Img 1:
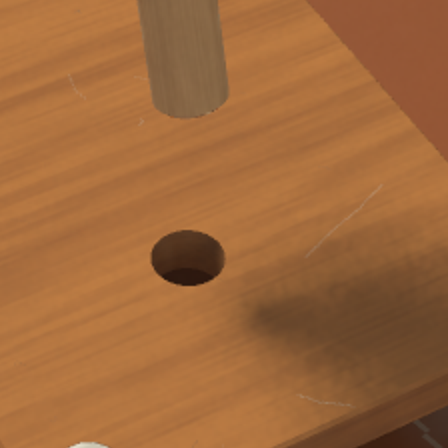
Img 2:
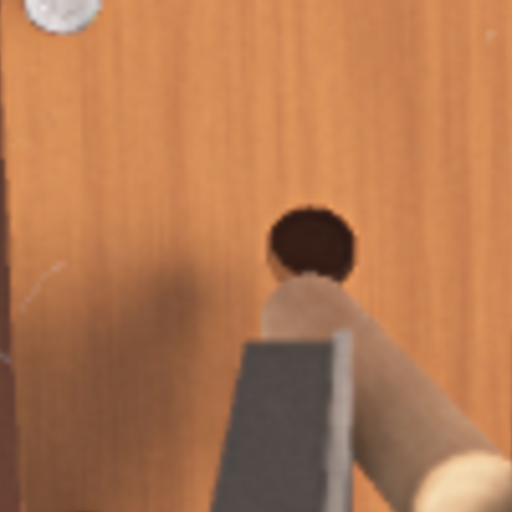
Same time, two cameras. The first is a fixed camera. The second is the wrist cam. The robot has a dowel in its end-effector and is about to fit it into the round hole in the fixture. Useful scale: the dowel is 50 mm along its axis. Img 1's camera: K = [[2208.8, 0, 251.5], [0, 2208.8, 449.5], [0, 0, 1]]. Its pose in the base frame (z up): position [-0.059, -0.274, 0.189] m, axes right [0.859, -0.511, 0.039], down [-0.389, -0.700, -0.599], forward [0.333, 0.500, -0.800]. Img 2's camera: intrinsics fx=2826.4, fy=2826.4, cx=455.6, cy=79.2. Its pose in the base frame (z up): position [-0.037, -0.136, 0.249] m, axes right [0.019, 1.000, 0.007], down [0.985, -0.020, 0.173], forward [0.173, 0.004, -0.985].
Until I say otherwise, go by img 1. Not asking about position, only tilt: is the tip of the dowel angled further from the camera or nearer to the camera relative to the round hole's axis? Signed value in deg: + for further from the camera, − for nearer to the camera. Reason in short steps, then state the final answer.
If it were straight, the dowel would be seen about 46° from end-on
It's seen about 58° from end-on
Its back end leans 58 - 46 = 12° further from the camera, so its tip points nearer to the camera
=> -12

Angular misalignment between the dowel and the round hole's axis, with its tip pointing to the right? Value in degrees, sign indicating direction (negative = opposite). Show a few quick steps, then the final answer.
Tip at [191, 99]
10 mm back along its center line: [177, 5]
If it were straight, that would be at [193, 17]
The difference has a component of 15.5 px to the left
At about 11.21 px/mm, that's 15.5 / 11.21 = 1.4 mm
Its back end leans asin(1.4 / 10) = 8° that way, so its tip points to the right
=> 8
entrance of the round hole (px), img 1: [188, 257]
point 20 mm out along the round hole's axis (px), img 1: [191, 113]
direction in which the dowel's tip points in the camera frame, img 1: [0.10, 0.74, 0.66]
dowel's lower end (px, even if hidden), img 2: [306, 320]
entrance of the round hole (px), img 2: [311, 250]
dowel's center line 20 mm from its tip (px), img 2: [364, 387]
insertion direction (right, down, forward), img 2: [-0.01, -0.17, 0.98]
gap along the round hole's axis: 21.2 mm
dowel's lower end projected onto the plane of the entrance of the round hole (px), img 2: [318, 254]
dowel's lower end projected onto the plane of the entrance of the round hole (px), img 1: [187, 253]

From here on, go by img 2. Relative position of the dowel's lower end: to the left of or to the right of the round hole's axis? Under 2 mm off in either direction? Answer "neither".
neither
